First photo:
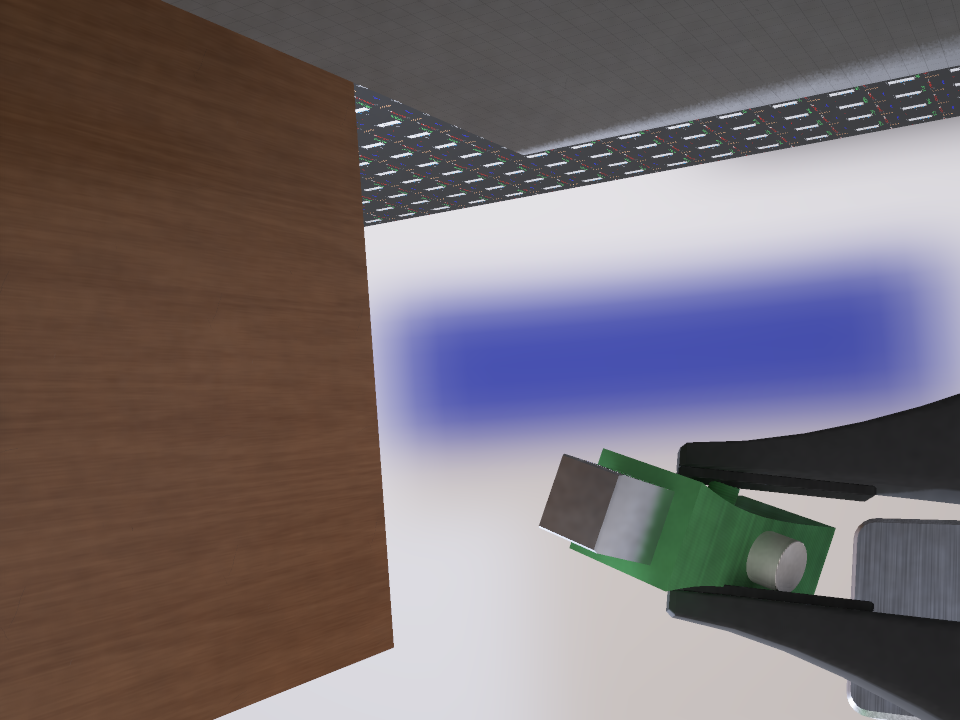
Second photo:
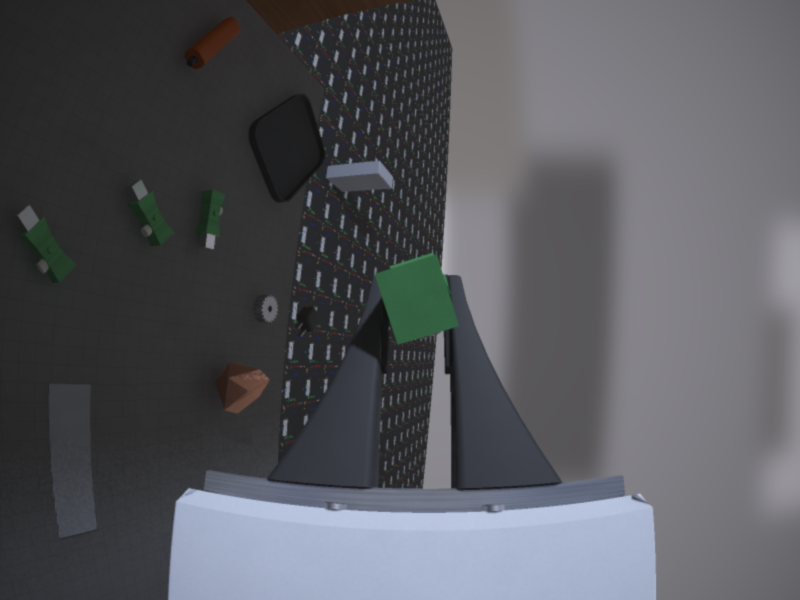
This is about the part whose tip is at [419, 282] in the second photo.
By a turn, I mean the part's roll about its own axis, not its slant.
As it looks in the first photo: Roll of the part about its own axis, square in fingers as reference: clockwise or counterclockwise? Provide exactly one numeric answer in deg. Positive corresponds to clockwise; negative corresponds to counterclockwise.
18
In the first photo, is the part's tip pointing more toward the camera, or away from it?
Toward
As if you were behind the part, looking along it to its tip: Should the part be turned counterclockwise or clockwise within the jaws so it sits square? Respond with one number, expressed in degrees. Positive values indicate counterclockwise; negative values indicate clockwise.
-18
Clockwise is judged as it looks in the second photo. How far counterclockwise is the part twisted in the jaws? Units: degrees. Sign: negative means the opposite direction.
18
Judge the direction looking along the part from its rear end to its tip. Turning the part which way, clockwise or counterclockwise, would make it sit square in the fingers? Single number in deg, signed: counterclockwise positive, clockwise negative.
-18
